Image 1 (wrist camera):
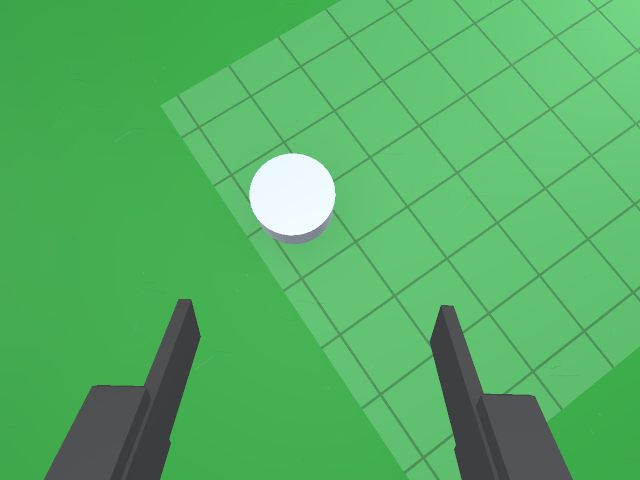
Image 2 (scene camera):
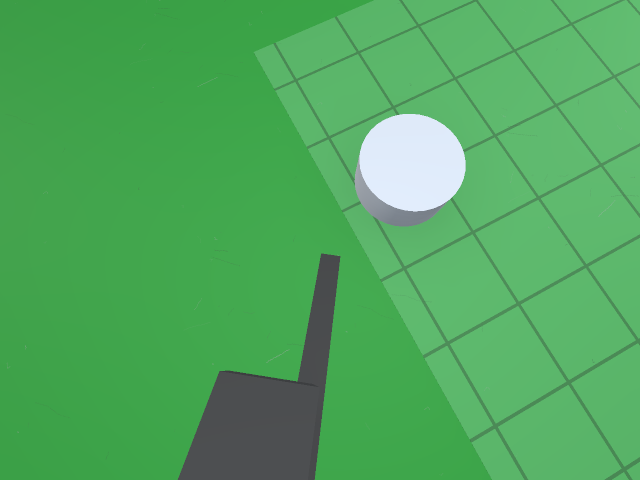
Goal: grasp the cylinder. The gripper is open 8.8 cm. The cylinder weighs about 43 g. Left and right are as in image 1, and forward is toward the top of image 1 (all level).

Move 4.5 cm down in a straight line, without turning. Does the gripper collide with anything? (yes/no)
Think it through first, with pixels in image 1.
Path of the gripper's tip: (315, 319) to (315, 320)
Height above the table: 9.2 cm to 4.7 cm
Nothing is in the way.
Answer: no
